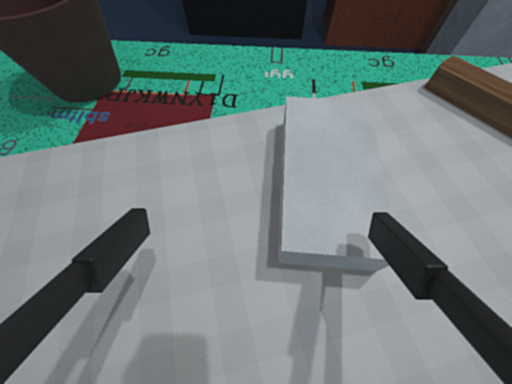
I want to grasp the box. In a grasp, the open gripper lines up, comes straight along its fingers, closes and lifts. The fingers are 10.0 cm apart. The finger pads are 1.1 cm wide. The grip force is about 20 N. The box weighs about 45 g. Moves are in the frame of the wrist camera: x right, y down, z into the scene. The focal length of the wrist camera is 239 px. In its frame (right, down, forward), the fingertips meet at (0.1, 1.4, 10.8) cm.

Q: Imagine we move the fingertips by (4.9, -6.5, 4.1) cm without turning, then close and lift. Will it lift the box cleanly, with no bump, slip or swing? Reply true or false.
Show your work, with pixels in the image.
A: Open fingertips: (255, 110) and (416, 112)
Their height above the table: 3.9 cm
Way in: clear.
Between the pads: nothing. They close 1.0 cm to the side of it.
Answer: false

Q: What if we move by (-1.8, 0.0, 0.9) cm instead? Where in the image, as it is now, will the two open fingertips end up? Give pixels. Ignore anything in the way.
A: (119, 219) and (323, 222)

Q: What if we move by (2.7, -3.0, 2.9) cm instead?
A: (217, 163) and (392, 166)

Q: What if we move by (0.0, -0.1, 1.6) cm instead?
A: (163, 215) and (354, 218)
